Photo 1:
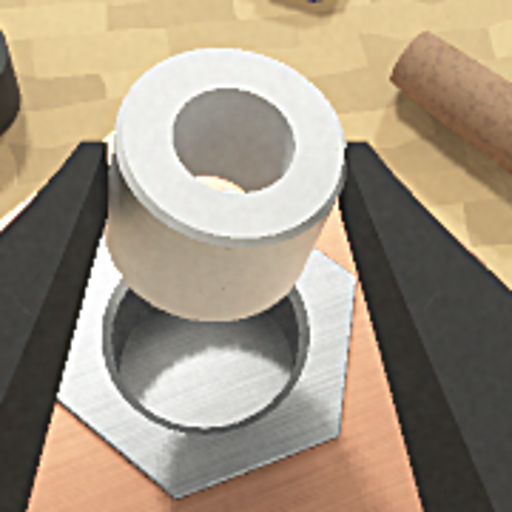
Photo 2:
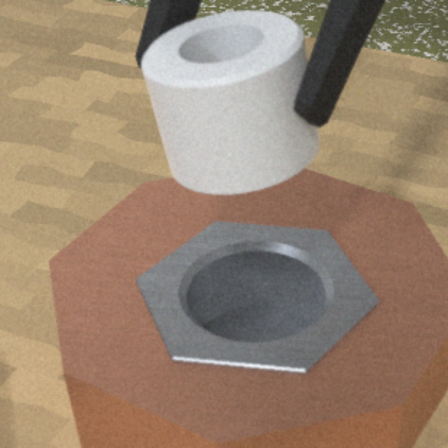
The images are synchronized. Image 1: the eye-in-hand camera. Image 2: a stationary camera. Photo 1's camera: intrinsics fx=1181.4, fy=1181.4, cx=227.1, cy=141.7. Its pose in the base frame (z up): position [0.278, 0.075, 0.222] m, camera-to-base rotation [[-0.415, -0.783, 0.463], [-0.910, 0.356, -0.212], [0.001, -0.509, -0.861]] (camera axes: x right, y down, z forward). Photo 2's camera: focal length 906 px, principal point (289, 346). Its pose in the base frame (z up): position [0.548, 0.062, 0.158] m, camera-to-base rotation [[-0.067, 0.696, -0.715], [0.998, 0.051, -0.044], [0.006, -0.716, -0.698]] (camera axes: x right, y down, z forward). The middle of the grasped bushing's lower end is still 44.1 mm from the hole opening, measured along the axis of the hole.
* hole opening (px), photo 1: (205, 331)
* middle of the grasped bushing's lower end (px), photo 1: (207, 224)
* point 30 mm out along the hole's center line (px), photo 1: (202, 269)
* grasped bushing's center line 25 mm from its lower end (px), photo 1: (231, 146)
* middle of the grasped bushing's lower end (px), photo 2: (244, 151)
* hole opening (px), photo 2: (256, 288)
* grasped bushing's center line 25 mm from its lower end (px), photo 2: (223, 52)
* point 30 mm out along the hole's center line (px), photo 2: (253, 197)
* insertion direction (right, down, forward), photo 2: [-0.01, 0.72, 0.70]
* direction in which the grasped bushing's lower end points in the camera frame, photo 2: [0.16, 0.73, 0.66]
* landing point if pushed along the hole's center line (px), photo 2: (249, 291)
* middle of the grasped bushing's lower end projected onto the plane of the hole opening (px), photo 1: (210, 321)

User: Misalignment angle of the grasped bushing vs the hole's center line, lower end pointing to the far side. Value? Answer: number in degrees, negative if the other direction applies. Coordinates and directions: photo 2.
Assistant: -3

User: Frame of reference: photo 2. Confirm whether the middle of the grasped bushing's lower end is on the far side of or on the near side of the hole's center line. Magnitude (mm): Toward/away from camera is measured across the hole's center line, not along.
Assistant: near side, 1.3 mm

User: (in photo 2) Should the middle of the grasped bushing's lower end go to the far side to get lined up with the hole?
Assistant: yes
